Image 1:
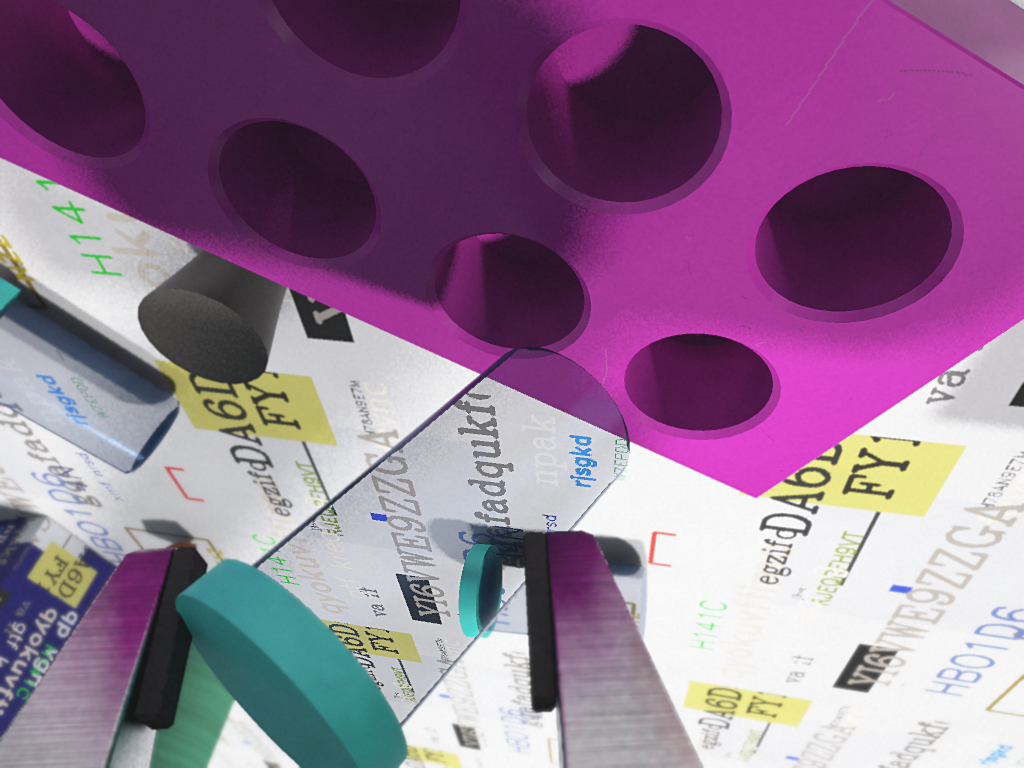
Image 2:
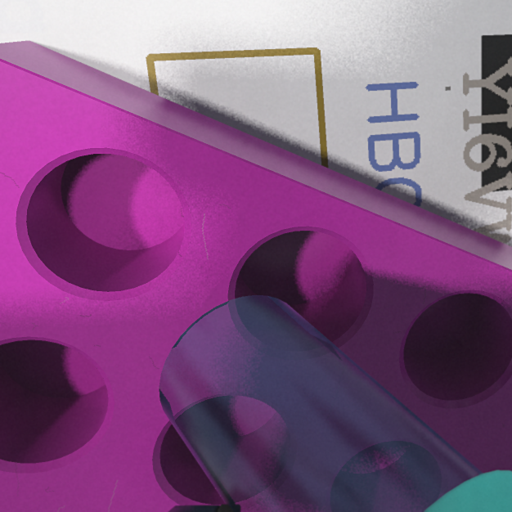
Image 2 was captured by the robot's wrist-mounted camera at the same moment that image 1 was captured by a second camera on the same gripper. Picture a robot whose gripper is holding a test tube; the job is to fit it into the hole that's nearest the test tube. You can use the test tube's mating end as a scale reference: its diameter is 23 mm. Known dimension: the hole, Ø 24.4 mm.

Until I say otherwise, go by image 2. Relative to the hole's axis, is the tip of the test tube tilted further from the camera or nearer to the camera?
nearer

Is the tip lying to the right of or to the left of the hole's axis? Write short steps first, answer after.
Tip at (234, 362), hole at (302, 295)
Gap along the axis ≈ 21.7 mm
Pushed straight in, it lands at (235, 302)
Its miss has a component of 67.7 px to the left
Scale that way ≈ 5.62 px/mm
Offset = 67.7 / 5.62 = 12.0 mm
So: left

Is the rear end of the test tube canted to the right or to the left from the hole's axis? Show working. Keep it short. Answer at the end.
Tip at (234, 362)
30 mm back along its center line: (348, 490)
If it were straight, that would be at (231, 503)
The difference has a component of 118.7 px to the right
At about 9.26 px/mm, that's 118.7 / 9.26 = 12.8 mm
Its rear end leans asin(12.8 / 30) = 25° that way, so its tip points to the left
So: right

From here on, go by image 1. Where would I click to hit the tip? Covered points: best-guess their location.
(561, 414)

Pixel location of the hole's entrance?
(507, 300)

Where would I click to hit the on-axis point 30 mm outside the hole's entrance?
(462, 451)

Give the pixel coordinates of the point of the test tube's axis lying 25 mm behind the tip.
(442, 531)

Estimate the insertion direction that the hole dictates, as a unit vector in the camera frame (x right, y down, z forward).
[0.19, -0.74, 0.64]

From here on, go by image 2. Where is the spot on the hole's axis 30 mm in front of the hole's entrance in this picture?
(321, 379)

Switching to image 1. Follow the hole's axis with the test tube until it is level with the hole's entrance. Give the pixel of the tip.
(582, 307)
